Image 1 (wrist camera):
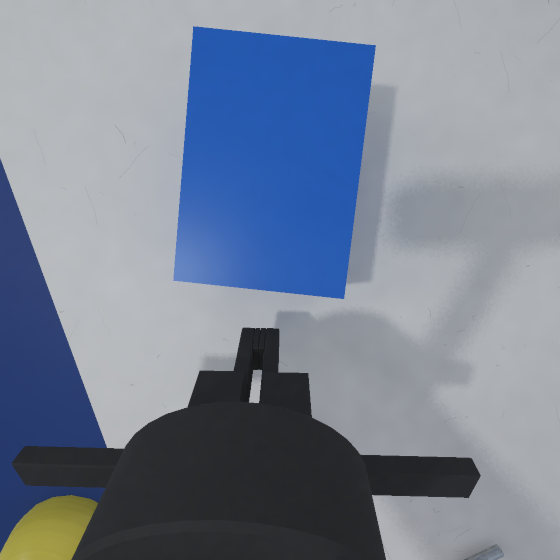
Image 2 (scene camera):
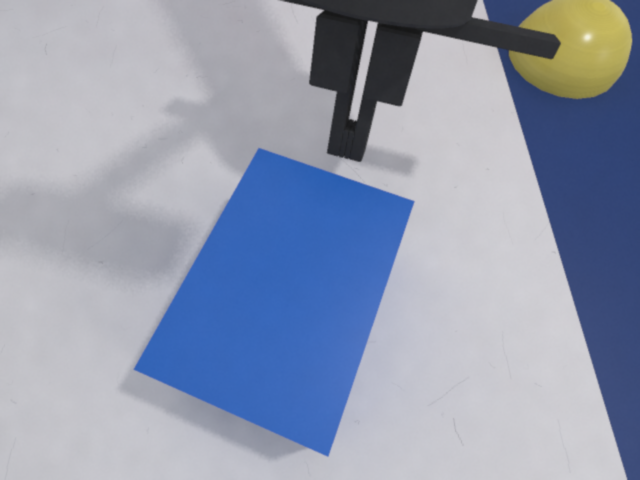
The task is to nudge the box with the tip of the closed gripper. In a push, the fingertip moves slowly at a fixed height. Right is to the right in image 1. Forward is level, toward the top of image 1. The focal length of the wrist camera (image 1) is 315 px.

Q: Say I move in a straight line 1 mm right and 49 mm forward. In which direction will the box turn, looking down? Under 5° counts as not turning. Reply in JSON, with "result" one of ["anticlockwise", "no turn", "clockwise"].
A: {"result": "no turn"}

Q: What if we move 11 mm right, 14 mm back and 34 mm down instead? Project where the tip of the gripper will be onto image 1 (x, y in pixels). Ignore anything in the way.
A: [283, 345]

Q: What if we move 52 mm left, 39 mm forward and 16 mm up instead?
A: [131, 256]

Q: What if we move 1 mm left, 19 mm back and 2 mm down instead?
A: [259, 375]

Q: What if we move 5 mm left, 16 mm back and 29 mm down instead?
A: [256, 353]

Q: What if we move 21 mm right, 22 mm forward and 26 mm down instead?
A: [302, 286]

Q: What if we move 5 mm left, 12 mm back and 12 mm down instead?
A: [253, 355]

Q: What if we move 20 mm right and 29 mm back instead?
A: [303, 398]

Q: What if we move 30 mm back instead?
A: [261, 399]
